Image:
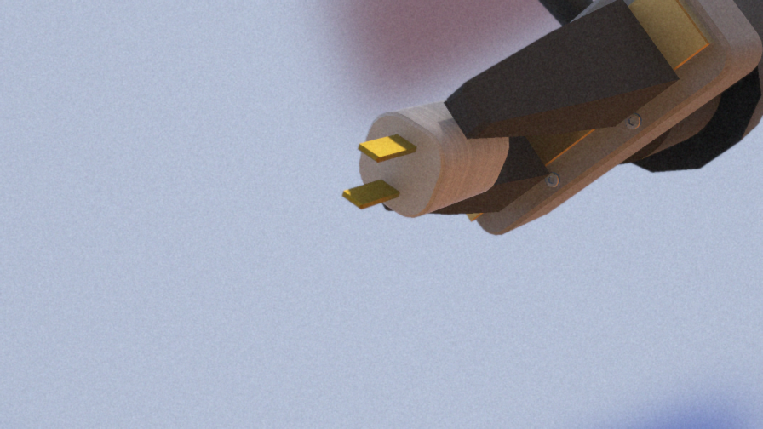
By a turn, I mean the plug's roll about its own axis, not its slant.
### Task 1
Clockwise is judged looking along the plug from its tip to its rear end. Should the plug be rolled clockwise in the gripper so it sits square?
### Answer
yes
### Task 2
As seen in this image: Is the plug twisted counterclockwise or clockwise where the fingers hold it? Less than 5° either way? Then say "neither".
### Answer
counterclockwise
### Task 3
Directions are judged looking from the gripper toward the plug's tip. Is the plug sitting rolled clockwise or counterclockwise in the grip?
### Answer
clockwise
